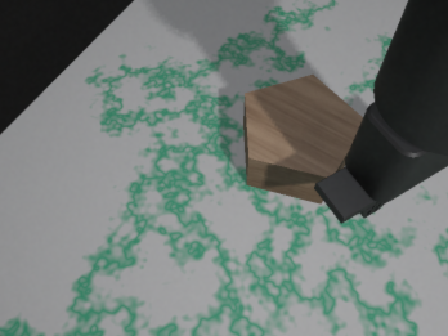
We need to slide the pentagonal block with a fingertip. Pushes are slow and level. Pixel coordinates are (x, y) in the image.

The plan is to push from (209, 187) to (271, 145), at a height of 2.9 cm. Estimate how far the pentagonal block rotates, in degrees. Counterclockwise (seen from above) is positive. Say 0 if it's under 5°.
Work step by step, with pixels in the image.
In the image, it goes mostly right.
The center of mass is at (297, 138). Projected to the push's height, it's at (299, 128).
The push's line passes through the center of mass.
Pushing right, through the center of mass, slides it with almost no turn.
Answer: 0
